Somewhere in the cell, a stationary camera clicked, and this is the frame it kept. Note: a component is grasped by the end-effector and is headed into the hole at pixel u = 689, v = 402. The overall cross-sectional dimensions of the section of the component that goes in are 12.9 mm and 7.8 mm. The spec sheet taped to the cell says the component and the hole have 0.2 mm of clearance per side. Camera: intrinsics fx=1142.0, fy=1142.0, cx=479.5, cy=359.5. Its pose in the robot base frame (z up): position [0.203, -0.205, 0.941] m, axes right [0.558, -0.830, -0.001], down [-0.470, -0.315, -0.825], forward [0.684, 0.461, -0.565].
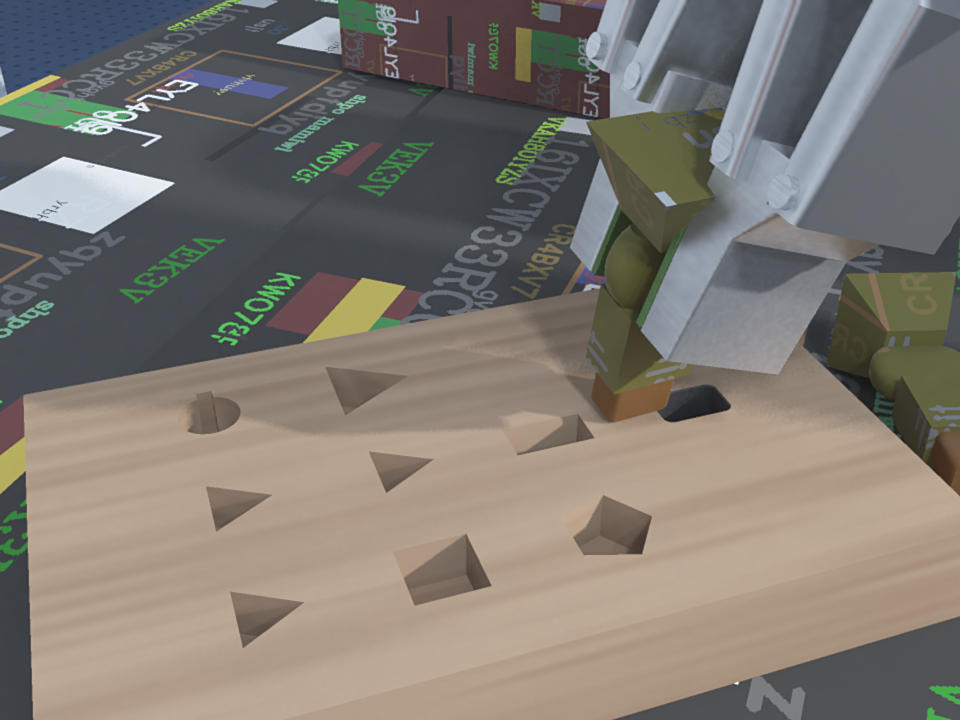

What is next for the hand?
Swing the component's back end 7 degrees left and 6 degrees away from the camera, pivoting on its tip. Twist it 6 degrees clockwise, as seen from its back end. Move the component 11.1 mm right and 3.1 mm away from the camera. Then push it straight in.
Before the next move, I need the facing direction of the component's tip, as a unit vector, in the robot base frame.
[0.05, 0.15, -0.99]
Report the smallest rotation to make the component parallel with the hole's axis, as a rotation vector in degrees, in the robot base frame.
[-9, 3, 0]
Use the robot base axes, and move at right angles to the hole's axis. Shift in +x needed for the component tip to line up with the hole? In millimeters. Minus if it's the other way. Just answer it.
7.2
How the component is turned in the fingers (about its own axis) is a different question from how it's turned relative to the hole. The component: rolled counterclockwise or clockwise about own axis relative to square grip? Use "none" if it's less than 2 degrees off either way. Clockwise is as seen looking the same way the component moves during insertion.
Counterclockwise
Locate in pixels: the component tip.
(628, 402)
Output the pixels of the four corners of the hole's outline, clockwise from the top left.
(647, 397), (711, 383), (732, 408), (667, 423)
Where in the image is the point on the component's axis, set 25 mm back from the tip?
(655, 296)
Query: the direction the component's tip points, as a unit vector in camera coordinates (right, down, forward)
[-0.09, 0.74, 0.67]
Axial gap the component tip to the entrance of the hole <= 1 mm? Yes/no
Yes
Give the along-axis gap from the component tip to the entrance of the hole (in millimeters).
0.9
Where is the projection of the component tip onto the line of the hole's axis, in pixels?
(690, 399)
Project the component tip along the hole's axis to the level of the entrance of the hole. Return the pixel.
(628, 406)
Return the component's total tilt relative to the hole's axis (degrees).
9
